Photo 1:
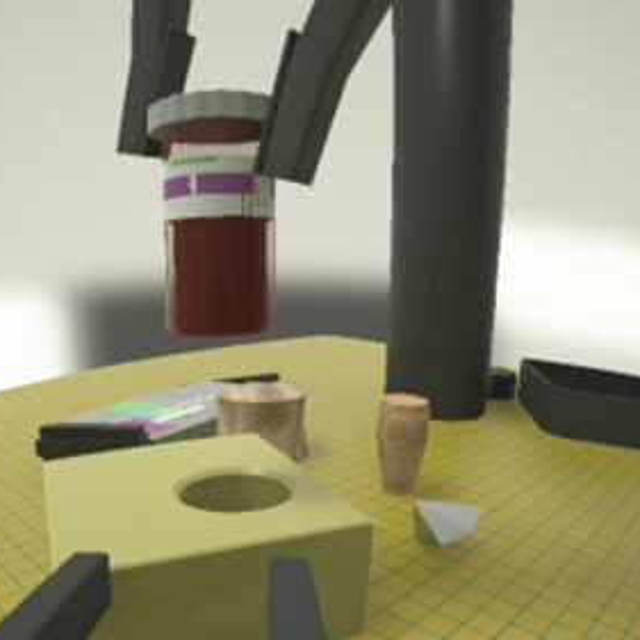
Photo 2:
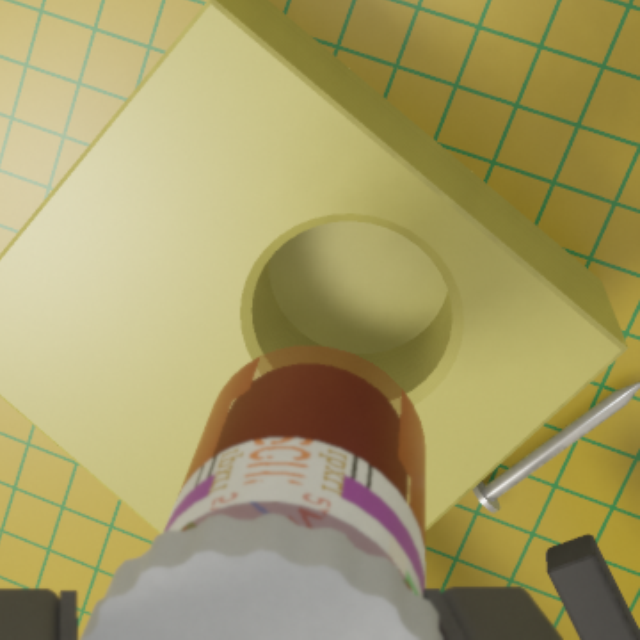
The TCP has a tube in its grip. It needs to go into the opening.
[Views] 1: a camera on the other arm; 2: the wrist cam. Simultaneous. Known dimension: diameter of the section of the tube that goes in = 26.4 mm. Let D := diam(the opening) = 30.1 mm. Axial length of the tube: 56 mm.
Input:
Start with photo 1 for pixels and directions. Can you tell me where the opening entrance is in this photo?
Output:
(234, 487)

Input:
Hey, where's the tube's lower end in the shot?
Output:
(221, 331)

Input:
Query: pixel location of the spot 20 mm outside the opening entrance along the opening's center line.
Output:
(233, 414)

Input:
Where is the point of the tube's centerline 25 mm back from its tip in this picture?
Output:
(220, 230)

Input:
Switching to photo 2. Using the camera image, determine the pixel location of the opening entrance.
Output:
(349, 319)

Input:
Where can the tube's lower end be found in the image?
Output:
(315, 443)

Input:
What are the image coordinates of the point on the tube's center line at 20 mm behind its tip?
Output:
(299, 520)

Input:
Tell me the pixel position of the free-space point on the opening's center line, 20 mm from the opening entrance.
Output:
(341, 368)

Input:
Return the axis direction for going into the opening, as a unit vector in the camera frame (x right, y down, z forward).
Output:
[0.26, -0.26, 0.93]

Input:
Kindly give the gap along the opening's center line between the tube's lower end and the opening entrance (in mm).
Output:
41.5

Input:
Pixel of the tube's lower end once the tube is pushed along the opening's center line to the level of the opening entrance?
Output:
(337, 328)

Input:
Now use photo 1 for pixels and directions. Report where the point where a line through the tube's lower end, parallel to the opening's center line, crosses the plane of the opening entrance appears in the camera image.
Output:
(226, 488)

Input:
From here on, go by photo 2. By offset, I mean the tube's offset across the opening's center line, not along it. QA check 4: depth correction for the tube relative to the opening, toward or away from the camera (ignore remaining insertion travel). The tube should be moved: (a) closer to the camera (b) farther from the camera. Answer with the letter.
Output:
a

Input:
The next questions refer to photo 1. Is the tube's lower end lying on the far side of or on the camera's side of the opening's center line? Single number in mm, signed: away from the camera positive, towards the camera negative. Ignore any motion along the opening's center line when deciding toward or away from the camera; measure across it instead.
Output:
-0.3

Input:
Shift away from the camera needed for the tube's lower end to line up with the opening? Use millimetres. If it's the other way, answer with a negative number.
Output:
0.3
